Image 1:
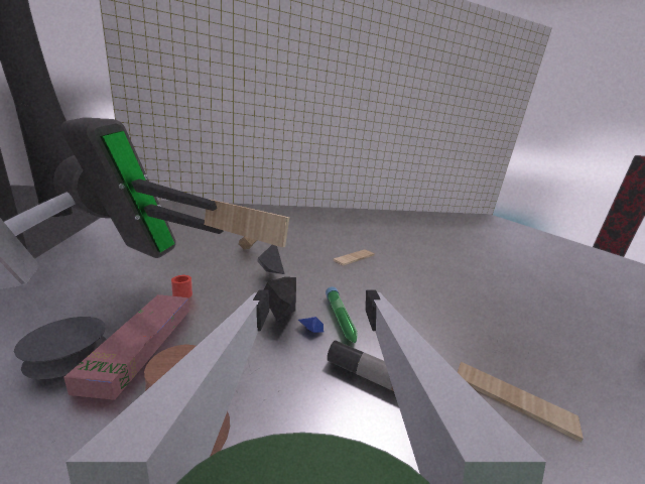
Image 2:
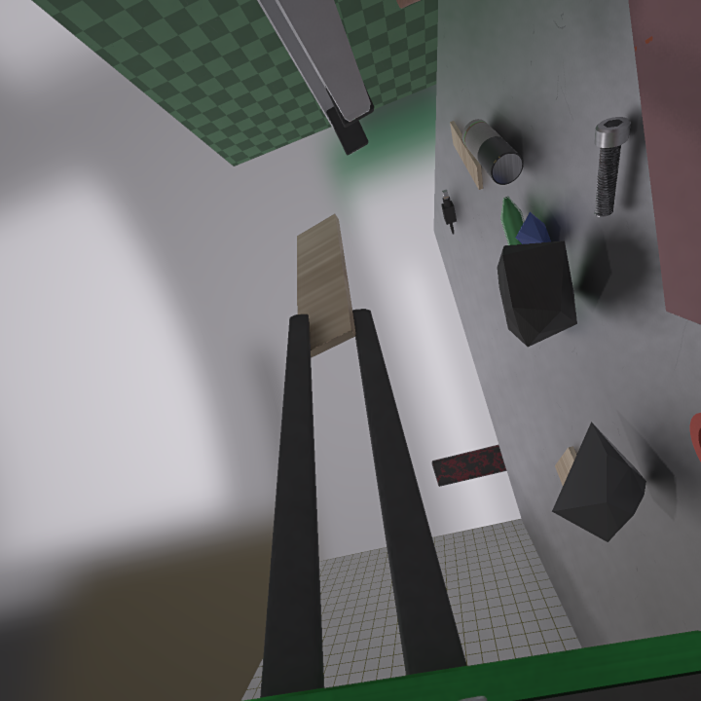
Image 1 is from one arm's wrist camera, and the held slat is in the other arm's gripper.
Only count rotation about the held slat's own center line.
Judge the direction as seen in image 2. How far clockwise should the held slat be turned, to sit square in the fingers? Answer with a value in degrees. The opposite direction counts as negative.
28
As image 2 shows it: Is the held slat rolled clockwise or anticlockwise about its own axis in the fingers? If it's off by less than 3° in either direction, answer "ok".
Anticlockwise
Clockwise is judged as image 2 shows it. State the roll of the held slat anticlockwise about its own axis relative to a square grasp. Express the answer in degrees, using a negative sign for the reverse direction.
28
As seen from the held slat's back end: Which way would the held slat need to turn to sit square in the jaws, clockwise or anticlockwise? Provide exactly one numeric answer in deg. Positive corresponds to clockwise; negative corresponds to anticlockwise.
28
